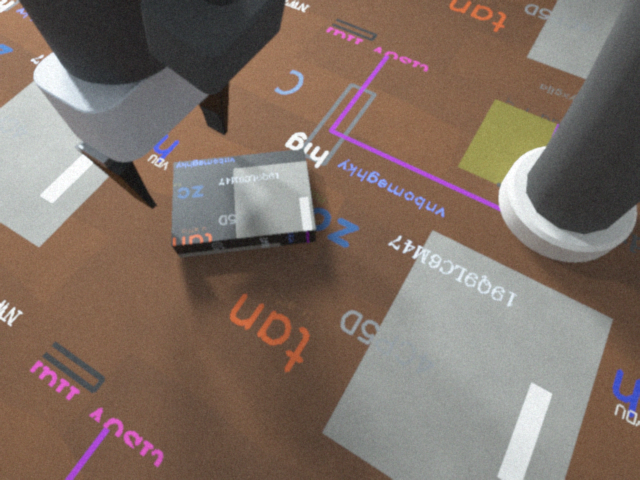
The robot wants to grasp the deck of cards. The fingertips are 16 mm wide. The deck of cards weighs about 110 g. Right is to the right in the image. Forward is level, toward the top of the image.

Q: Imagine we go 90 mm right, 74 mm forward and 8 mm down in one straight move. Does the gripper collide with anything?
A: No
